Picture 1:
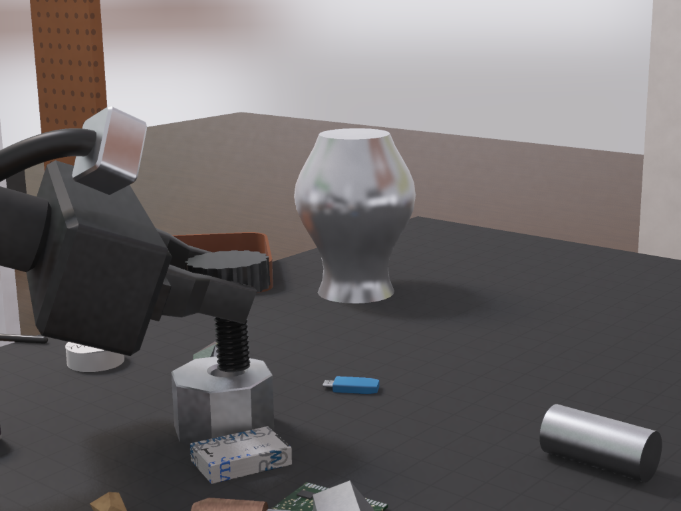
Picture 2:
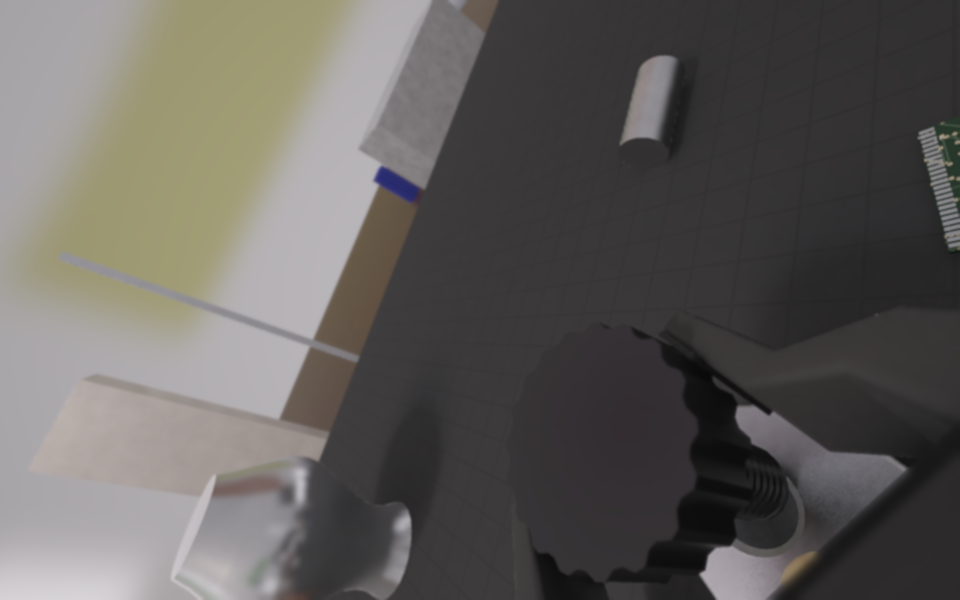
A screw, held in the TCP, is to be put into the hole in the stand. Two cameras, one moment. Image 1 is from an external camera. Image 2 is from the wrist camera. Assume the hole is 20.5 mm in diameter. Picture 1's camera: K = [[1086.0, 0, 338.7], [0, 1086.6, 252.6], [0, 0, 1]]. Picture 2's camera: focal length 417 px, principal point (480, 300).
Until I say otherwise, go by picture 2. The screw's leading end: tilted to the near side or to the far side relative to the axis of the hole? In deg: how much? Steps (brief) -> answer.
Leading end at (748, 481)
50 mm back along its center line: (630, 449)
If it were straight, that would be at (636, 438)
The difference has a component of 3.3 px to the far side
At about 4.07 px/mm, that's 3.3 / 4.07 = 0.8 mm
Its tail end leans asin(0.8 / 50) = 1° that way, so its leading end points to the near side
=> 1° to the near side
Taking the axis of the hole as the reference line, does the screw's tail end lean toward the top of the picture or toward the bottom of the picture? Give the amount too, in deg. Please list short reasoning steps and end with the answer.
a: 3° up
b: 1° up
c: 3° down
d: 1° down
Leading end at (748, 481)
50 mm back along its center line: (630, 449)
If it were straight, that would be at (636, 438)
The difference has a component of 12.3 px toward the bottom of the picture
At about 4.75 px/mm, that's 12.3 / 4.75 = 2.6 mm
Its tail end leans asin(2.6 / 50) = 3° that way, so its leading end points toward the top of the picture
=> c
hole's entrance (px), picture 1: (227, 369)
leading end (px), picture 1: (234, 367)
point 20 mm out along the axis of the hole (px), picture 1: (226, 337)
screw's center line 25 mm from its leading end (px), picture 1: (231, 326)
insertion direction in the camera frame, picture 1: [0.01, 0.97, 0.26]
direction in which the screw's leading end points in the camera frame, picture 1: [0.04, 0.98, 0.21]
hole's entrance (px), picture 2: (750, 504)
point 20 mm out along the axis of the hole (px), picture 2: (712, 492)
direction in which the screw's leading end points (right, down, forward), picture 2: [0.81, 0.34, 0.47]
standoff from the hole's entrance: 2.9 mm
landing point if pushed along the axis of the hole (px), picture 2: (754, 483)
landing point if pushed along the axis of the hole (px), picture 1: (234, 371)
